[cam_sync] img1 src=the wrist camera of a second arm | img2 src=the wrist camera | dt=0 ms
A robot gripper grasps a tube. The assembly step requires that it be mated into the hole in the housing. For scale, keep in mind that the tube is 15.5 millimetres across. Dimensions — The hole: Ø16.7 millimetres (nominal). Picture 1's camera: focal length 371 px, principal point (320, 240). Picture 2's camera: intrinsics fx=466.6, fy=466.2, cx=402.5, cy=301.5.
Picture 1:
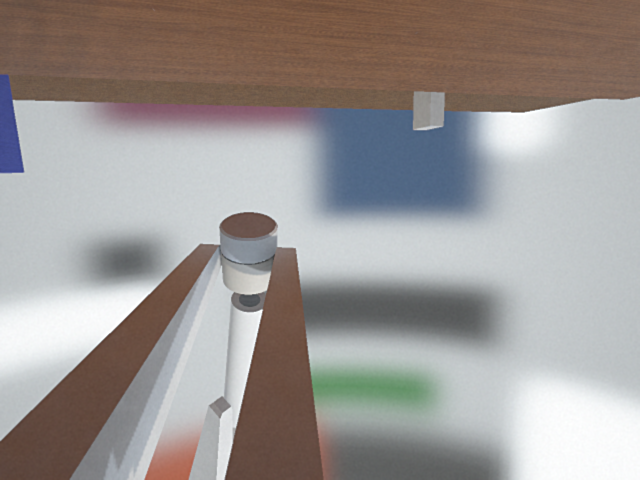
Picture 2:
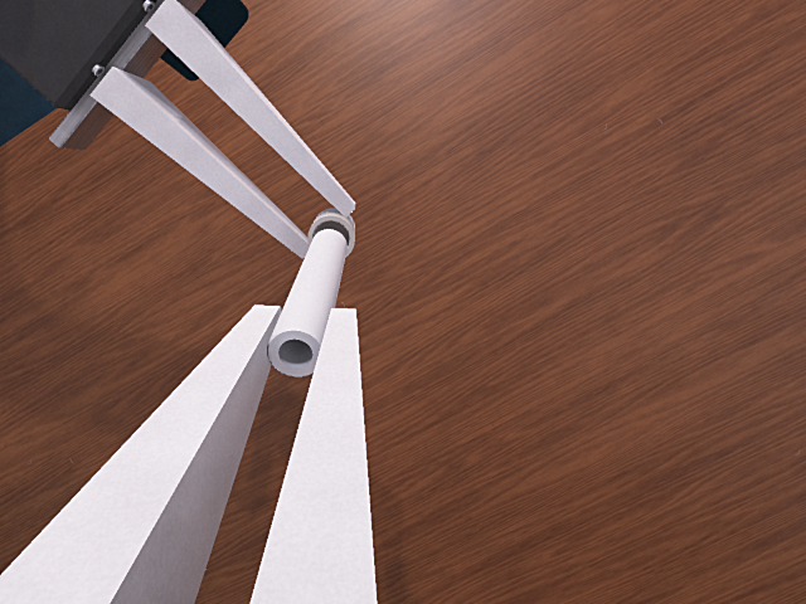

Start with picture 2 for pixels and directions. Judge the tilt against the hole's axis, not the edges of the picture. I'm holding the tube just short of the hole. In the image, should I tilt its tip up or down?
Down
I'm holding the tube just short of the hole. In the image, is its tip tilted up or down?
Up
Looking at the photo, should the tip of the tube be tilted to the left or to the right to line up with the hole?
To the left.
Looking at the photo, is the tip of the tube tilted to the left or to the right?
To the right.
